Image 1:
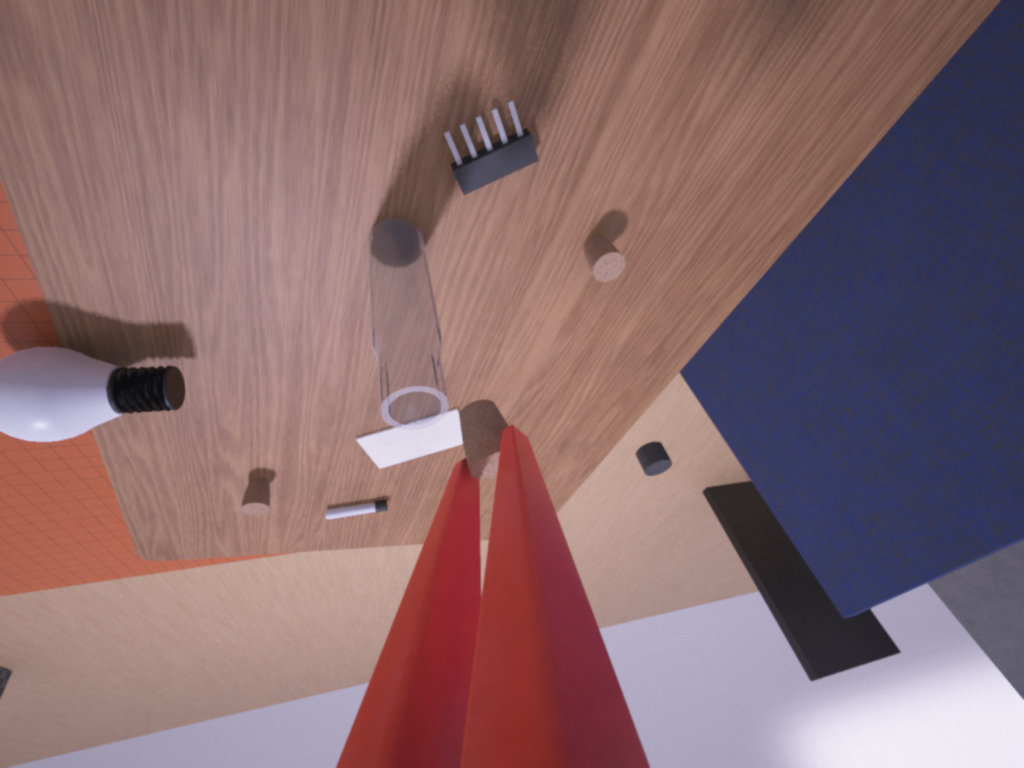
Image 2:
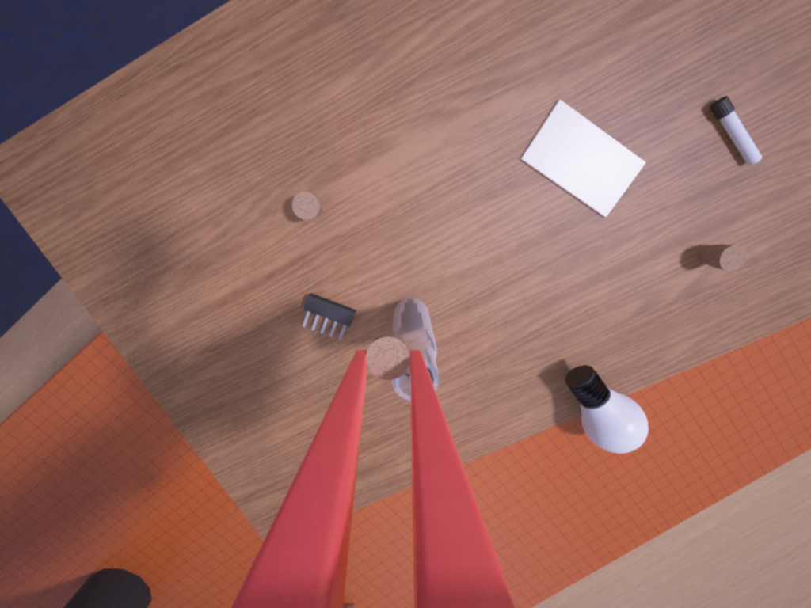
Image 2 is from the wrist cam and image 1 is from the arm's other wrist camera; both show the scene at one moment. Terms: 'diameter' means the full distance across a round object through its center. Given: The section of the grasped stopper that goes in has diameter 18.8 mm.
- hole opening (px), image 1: (415, 409)
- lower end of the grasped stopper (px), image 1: (477, 411)
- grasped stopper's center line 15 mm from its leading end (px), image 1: (489, 443)
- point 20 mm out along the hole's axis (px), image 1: (420, 453)
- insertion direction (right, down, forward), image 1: [-0.23, -0.72, 0.65]
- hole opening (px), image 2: (415, 380)
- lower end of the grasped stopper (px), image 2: (390, 346)
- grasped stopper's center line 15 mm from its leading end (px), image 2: (389, 353)
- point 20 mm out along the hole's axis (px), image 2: (416, 399)
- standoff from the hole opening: 1.3 mm
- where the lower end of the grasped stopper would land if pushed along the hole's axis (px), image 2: (390, 345)
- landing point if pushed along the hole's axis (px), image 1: (476, 408)
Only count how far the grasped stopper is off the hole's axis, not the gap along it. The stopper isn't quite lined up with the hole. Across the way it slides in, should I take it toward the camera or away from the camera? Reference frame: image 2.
away
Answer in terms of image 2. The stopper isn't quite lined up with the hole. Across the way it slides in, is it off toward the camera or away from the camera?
toward
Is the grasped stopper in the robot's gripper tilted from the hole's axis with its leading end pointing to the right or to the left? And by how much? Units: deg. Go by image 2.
1° right
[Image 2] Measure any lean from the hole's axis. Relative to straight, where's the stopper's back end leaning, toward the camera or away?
It's leaning toward the camera.
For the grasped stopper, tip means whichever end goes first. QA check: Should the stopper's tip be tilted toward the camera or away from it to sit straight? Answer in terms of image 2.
The tip should be tilted 9° toward the camera.
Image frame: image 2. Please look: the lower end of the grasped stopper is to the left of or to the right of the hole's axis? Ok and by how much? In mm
13.2 mm left
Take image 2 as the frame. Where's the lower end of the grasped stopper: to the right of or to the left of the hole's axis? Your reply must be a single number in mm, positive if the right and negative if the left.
-13.2
